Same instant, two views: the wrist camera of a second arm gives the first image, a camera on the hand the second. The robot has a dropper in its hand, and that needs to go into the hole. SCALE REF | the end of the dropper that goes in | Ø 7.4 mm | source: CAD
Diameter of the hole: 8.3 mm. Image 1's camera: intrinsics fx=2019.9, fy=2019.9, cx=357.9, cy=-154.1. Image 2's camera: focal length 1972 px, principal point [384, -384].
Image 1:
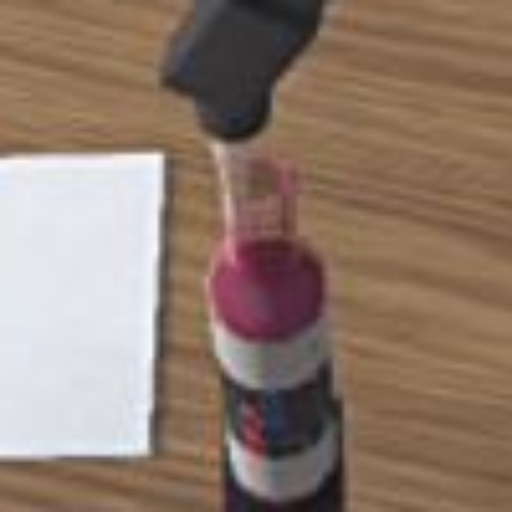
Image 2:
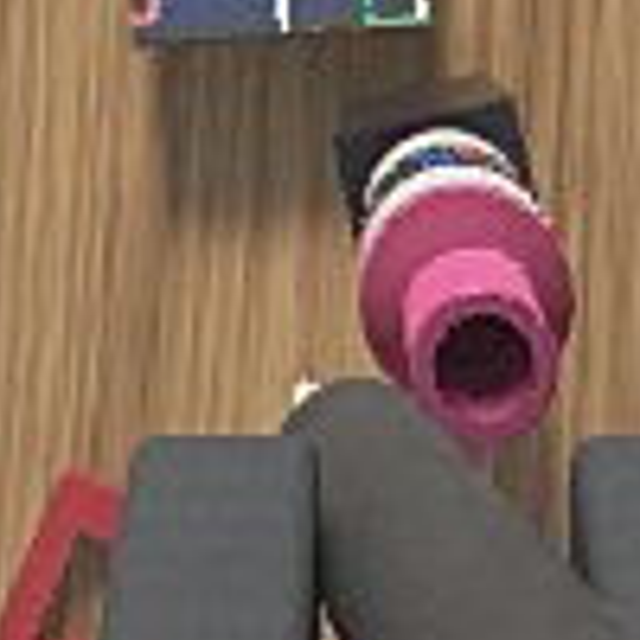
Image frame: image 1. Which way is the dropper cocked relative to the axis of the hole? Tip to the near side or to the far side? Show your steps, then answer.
If it were straight, the dropper would be seen about 31° from end-on
It's seen about 41° from end-on
Its back end leans 41 - 31 = 10° to the far side, so its tip points to the near side
Answer: Near side

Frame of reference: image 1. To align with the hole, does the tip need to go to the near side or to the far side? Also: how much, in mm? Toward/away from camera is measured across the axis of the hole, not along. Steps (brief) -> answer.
Tip at [235, 219], hole at [257, 179]
Gap along the axis ≈ 10.3 mm
Pushed straight in, it lands at [239, 252]
Its miss has a component of 70.9 px to the near side
Scale that way ≈ 5.3 px/mm
Offset = 70.9 / 5.3 = 13.4 mm
Answer: Far side, 13.4 mm
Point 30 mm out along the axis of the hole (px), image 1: [248, 76]
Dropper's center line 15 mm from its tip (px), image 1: [234, 154]
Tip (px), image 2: [304, 392]
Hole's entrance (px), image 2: [484, 367]
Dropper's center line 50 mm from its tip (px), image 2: [442, 596]
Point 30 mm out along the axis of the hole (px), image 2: [507, 456]
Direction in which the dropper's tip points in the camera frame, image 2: [-0.18, 0.18, 0.97]
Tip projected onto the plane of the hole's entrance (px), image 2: [309, 366]
